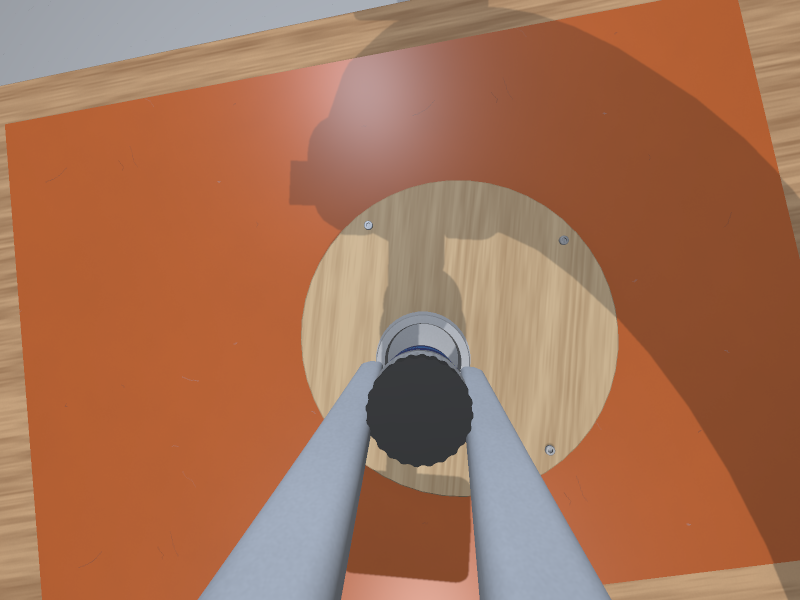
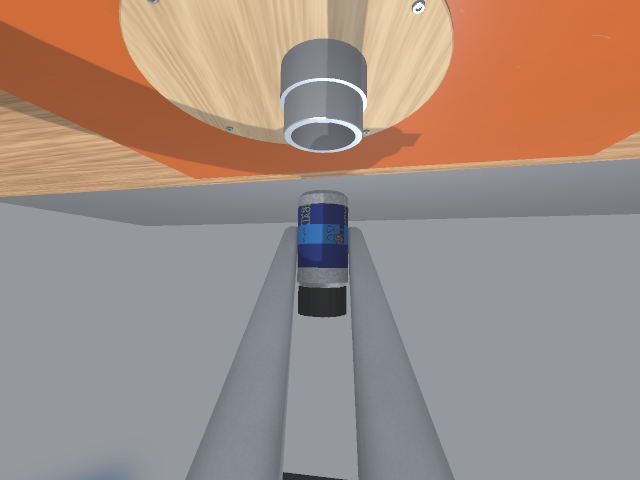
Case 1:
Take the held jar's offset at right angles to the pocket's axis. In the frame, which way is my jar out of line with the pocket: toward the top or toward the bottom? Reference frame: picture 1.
bottom

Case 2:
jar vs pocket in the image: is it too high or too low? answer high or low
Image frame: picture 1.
low
